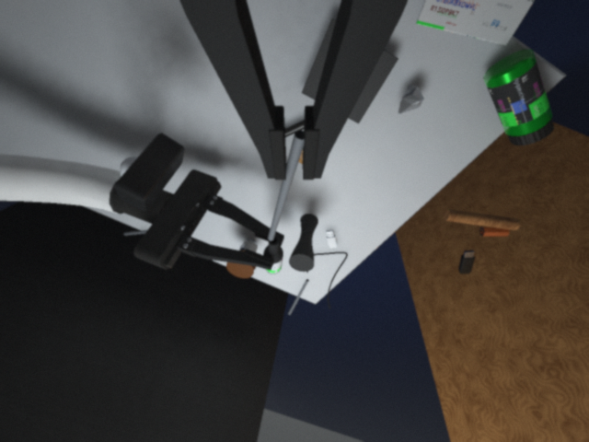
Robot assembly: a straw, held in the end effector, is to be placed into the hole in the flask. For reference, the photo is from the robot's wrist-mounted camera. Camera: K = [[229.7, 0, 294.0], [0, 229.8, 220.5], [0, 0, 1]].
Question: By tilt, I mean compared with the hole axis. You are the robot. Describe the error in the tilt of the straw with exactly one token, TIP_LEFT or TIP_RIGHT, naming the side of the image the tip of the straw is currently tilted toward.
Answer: TIP_LEFT
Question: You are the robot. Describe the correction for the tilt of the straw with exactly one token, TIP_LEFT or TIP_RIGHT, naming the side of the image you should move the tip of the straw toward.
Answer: TIP_RIGHT
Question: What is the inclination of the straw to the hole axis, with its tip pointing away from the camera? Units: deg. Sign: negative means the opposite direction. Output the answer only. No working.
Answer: 2
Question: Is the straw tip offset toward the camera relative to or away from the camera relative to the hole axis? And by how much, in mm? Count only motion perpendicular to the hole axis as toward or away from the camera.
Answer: Away, 0.4 mm
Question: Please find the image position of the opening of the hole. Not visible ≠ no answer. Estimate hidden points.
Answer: [273, 240]
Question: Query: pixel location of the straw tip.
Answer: [270, 237]
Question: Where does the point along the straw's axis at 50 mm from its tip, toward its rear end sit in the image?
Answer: [276, 218]
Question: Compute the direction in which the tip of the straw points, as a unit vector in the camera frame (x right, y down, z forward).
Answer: [-0.19, 0.40, 0.90]
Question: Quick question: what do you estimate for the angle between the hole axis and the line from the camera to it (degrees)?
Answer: 20 deg
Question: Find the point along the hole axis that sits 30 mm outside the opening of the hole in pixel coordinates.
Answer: [273, 229]
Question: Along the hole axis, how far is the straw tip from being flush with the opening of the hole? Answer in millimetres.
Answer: Can't tell exactly at this size: about 0 to 19 mm. A closer look would settle it.
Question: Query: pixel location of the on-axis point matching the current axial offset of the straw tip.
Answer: [273, 238]
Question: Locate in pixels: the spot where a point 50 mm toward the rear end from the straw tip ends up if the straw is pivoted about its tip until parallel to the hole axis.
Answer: [270, 217]
